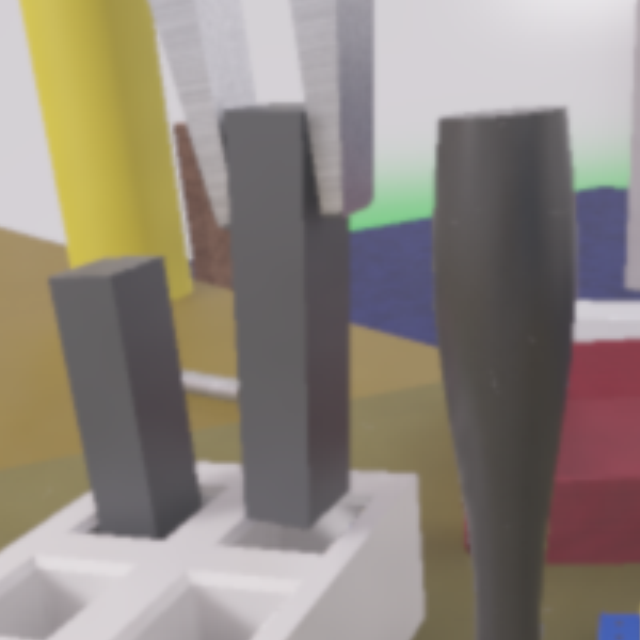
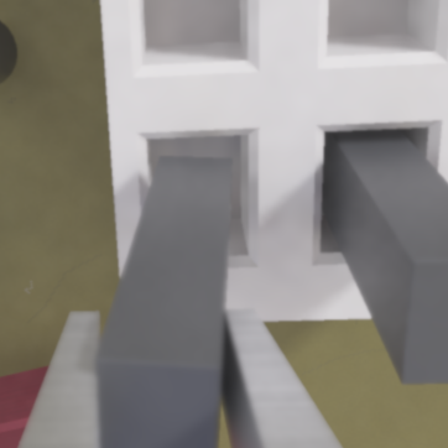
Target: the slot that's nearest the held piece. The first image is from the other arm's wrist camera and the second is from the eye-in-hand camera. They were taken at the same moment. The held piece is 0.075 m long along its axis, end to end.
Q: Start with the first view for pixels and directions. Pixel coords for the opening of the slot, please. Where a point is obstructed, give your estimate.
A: (297, 519)
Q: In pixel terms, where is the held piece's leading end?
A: (298, 505)
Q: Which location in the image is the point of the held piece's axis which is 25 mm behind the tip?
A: (295, 387)
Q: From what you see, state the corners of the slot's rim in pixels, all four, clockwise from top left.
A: (225, 542), (278, 492), (365, 497), (319, 550)
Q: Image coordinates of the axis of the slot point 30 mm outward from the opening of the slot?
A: (281, 377)
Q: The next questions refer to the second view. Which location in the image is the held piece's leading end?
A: (194, 205)
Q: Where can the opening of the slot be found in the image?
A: (199, 201)
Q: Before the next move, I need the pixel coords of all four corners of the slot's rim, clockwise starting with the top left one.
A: (145, 141), (249, 137), (249, 259), (152, 262)
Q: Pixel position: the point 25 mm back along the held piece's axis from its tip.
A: (186, 257)
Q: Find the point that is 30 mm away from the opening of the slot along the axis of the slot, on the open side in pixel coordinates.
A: (204, 265)
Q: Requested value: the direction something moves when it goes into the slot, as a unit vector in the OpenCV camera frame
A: [0.05, -0.38, 0.92]
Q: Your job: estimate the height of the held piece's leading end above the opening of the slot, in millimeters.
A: 3.6
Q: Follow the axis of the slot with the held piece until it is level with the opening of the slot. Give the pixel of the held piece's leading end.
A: (194, 198)
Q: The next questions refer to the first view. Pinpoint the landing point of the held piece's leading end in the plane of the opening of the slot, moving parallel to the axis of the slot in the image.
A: (300, 520)
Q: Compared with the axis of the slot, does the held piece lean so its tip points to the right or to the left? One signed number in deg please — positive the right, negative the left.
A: -4
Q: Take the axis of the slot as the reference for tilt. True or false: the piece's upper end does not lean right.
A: false
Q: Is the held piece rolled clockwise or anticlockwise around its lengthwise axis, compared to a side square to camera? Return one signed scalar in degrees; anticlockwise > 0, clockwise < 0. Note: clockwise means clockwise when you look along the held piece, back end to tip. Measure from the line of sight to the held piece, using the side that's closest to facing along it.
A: -26
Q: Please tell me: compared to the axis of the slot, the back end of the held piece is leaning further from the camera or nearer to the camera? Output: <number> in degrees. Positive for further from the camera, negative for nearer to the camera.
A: -2
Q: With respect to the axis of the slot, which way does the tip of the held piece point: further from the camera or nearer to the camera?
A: further
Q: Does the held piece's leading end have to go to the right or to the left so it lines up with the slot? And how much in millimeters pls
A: 0.5 mm left
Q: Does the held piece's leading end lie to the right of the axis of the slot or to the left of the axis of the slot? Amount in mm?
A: 0.5 mm right
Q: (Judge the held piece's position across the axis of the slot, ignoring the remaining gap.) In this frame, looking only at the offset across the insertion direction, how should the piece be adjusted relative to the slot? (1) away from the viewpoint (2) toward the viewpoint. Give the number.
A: 1
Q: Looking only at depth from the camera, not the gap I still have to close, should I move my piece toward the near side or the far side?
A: Toward the far side.
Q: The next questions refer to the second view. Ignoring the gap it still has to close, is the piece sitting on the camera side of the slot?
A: Yes
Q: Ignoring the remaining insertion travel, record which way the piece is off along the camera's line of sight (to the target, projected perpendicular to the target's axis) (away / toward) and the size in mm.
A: Toward, 0.8 mm
